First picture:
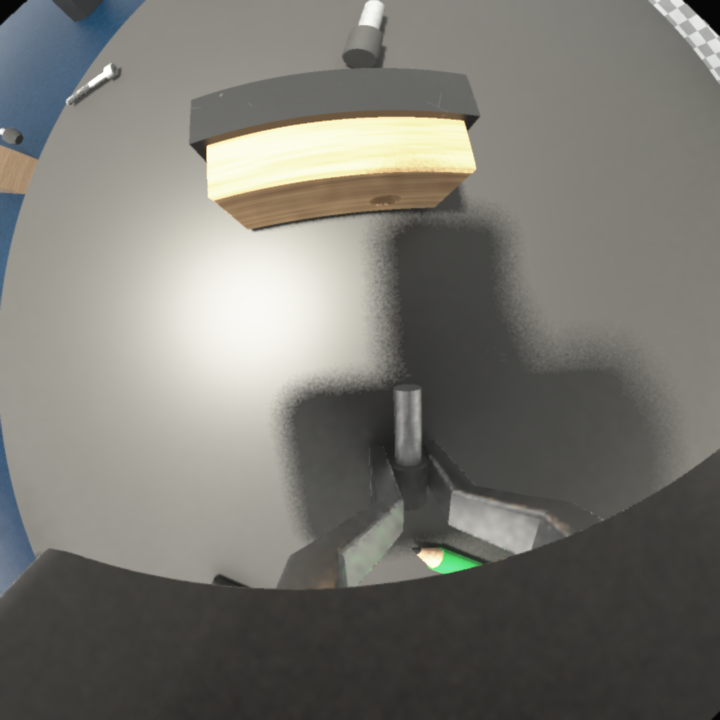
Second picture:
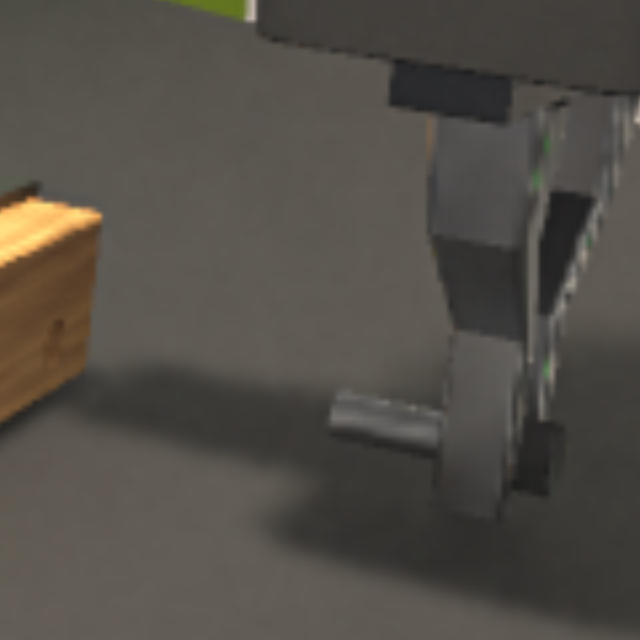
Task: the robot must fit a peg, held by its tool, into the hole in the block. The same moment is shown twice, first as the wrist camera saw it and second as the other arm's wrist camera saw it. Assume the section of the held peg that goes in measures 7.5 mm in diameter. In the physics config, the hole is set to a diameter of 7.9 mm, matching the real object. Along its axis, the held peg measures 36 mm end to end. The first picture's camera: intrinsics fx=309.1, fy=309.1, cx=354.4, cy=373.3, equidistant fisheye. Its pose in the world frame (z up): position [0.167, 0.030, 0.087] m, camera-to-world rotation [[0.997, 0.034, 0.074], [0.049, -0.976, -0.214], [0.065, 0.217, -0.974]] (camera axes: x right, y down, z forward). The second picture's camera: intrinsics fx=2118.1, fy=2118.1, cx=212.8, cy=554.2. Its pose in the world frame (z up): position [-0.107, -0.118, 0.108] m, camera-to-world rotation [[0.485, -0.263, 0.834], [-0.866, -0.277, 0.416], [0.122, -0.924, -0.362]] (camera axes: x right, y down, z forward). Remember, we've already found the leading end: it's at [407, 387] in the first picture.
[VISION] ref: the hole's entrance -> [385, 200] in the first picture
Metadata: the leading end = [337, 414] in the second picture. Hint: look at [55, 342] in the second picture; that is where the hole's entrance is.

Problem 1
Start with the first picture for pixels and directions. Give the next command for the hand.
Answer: Swing the peg's tail end 4° to the right and 2° away from the viewer, pivoting on its leading end. Move the peg 2 mm toward the viewer. Then slide it straight in.
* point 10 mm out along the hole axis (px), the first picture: [391, 237]
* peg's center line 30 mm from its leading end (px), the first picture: [408, 485]
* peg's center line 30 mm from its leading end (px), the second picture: [520, 453]
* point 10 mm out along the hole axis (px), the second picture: [111, 354]
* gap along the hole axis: 49 mm
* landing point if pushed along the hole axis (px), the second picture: [54, 352]
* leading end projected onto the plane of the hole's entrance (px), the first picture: [384, 202]
